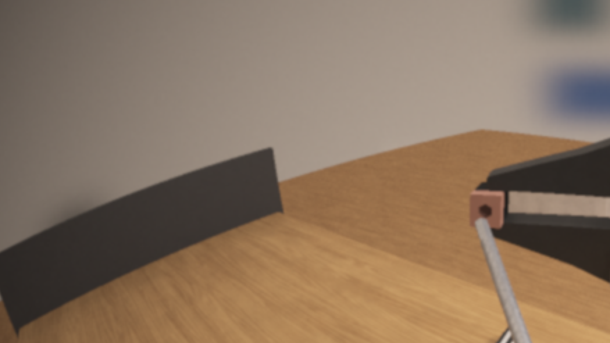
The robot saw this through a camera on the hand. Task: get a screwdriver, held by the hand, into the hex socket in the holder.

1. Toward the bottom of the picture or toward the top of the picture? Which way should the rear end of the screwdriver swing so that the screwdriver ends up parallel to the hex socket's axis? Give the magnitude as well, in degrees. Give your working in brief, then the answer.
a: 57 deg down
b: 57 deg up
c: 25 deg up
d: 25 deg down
Tip at (480, 222)
50 mm back along its center line: (521, 338)
If it were straight, that would be at (445, 275)
The difference has a component of 75.7 px toward the bottom of the picture
At about 3.6 px/mm, that's 75.7 / 3.6 = 21.0 mm
Its rear end leans asin(21.0 / 50) = 25° that way, so its tip points toward the top of the picture
Final answer: c

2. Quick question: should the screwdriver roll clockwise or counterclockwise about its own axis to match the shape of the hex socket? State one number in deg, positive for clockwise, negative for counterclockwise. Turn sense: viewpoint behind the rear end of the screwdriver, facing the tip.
5

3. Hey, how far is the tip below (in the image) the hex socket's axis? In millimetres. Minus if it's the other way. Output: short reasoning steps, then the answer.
Tip at (480, 222), hex socket at (485, 211)
Gap along the axis ≈ 8.8 mm
Pushed straight in, it lands at (485, 216)
Its miss has a component of 5.1 px toward the bottom of the picture
Scale that way ≈ 2.78 px/mm
Offset = 5.1 / 2.78 = 1.8 mm
Final answer: 1.8

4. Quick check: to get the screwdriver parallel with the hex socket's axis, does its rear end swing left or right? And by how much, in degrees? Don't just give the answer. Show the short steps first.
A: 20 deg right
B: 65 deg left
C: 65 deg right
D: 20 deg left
Tip at (480, 222)
50 mm back along its center line: (521, 338)
If it were straight, that would be at (445, 275)
The difference has a component of 64.8 px right
At about 3.86 px/mm, that's 64.8 / 3.86 = 16.8 mm
Its rear end leans asin(16.8 / 50) = 20° that way, so its tip points left
Final answer: D
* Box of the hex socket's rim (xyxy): [478, 204, 491, 218]
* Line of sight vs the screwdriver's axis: 40 deg
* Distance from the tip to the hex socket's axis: 1.9 mm
